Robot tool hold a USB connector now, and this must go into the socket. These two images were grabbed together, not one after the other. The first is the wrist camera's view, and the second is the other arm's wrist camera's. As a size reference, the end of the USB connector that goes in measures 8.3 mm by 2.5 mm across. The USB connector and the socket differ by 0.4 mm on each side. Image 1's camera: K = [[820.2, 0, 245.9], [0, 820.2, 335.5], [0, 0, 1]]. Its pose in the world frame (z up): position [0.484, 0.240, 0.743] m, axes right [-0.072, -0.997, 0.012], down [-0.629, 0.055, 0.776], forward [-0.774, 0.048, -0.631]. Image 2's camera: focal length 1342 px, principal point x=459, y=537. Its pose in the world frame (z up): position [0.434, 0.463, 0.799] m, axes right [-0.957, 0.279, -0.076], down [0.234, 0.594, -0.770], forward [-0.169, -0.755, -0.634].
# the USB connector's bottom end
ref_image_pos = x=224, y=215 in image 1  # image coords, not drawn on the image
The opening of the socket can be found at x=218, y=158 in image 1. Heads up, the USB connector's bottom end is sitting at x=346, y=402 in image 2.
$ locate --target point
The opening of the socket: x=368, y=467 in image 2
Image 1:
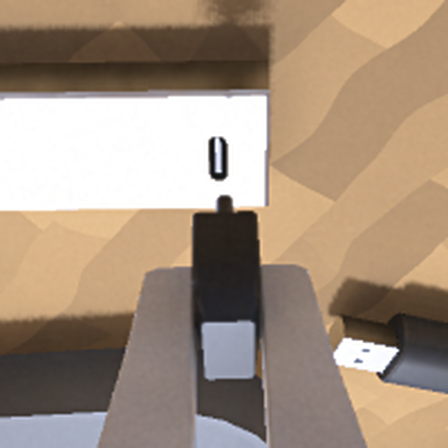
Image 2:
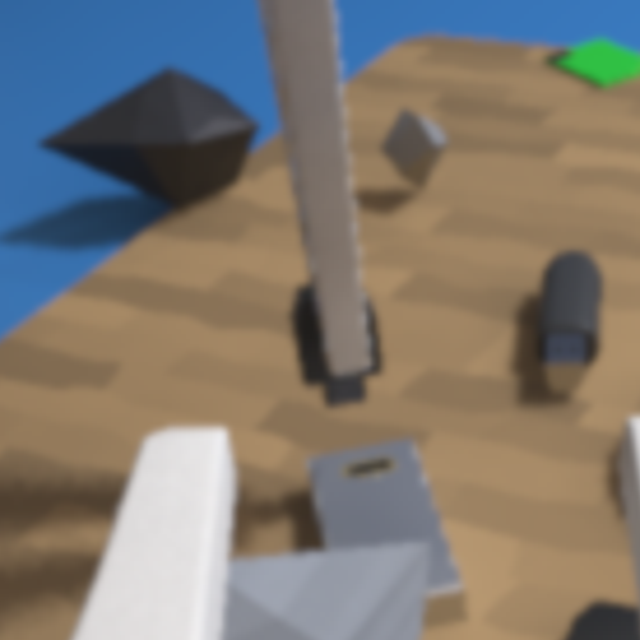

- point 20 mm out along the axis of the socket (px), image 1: x=216, y=251
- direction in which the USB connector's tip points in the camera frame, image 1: [-0.04, -0.78, 0.63]
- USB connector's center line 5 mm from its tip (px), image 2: x=342, y=379
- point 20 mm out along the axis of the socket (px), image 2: x=356, y=382
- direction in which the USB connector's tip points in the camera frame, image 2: [0.08, 0.78, 0.62]
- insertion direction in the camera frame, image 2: [0.08, 0.77, 0.63]
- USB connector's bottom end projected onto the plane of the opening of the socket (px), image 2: x=356, y=466
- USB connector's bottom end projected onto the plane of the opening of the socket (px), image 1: x=225, y=146

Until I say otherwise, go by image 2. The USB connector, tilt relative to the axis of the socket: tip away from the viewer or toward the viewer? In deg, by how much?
toward, 1°

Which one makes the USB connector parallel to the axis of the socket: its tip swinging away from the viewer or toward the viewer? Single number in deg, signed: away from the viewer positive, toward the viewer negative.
1

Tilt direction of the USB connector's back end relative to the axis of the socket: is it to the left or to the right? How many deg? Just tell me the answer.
0°

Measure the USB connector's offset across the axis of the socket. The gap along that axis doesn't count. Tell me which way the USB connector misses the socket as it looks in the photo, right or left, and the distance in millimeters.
Left, 2.4 millimeters

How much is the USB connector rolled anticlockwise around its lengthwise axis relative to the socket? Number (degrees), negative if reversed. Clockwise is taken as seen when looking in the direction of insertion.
0

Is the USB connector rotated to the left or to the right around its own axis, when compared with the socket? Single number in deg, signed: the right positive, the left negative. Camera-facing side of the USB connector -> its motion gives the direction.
0

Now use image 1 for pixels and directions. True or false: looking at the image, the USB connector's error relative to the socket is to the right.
True
